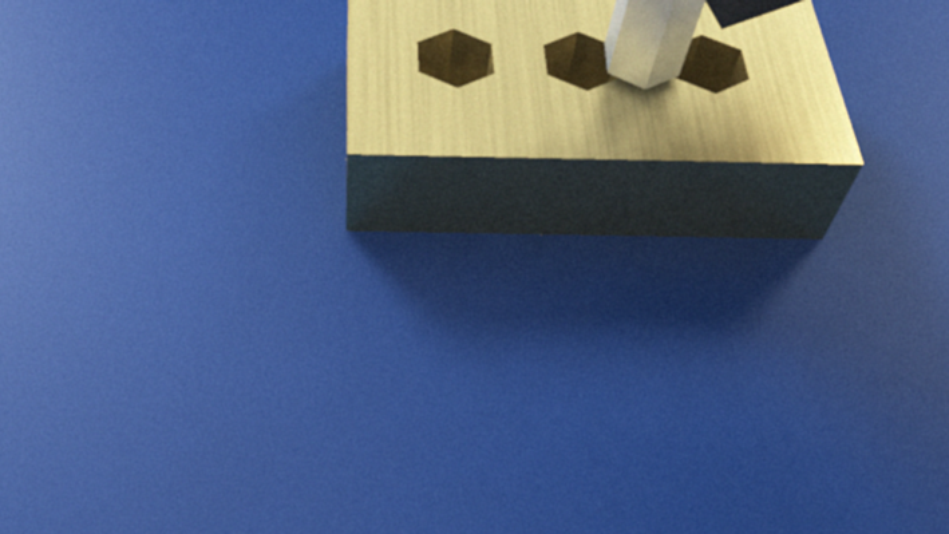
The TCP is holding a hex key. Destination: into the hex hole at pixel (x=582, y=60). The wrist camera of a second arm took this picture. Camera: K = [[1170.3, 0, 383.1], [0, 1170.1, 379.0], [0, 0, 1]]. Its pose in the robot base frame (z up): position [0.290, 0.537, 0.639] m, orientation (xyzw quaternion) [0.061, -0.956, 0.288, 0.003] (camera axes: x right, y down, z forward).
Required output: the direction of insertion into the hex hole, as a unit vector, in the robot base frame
[0.00, 0.00, -1.00]
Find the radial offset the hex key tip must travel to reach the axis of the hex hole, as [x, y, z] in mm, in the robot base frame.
[6.3, 0.3, 0.0]
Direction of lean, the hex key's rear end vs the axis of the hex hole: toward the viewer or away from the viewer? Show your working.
If it were straight, the hex key would be seen about 50° from end-on
It's seen about 48° from end-on
Its rear end leans 50 - 48 = 2° toward the viewer, so its tip points away from the viewer
=> toward
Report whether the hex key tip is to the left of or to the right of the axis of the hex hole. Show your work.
Tip at (640,63), hex hole at (582,60)
Gap along the axis ≈ 0.3 mm
Pushed straight in, it lands at (639,65)
Its miss has a component of 56.2 px to the right
Scale that way ≈ 9.07 px/mm
Offset = 56.2 / 9.07 = 6.2 mm
=> right
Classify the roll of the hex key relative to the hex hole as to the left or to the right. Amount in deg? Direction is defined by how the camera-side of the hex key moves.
2 degrees left
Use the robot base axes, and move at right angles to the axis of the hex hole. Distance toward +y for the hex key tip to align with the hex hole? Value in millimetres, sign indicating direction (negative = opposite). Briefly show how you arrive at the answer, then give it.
Move to the right ≈ -6.2 mm, along [-0.99, 0.16, 0.00]
Move away from the viewer ≈ -1.3 mm, along [-0.16, -0.99, 0.00]
y: -6.2 × 0.16 + -1.3 × -0.99 = 0.3 mm
=> 0.3
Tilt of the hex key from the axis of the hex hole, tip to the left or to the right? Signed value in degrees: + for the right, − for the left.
-1
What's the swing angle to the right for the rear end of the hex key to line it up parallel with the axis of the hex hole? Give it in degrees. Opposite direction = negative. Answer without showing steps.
-1
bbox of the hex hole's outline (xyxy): [543, 33, 621, 89]
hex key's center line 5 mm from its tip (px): (651,28)
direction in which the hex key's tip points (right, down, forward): [-0.05, 0.51, 0.86]
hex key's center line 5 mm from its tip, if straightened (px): (650,27)
